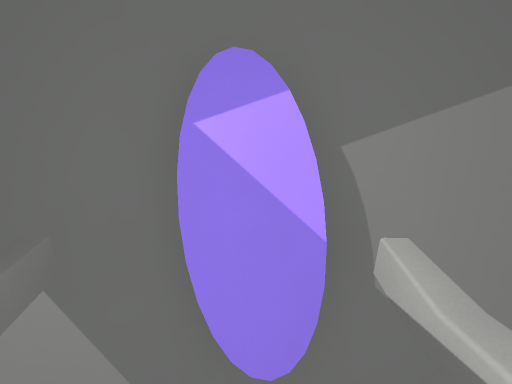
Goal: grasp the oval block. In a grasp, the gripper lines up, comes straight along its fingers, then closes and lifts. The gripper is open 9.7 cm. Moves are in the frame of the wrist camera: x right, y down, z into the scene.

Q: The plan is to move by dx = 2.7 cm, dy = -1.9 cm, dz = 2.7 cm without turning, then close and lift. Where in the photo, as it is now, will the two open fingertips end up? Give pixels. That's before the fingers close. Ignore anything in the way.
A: [170, 191] and [416, 192]

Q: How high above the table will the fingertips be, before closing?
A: 0.7 cm

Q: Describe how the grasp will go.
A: It's held firmly, and lifts cleanly.
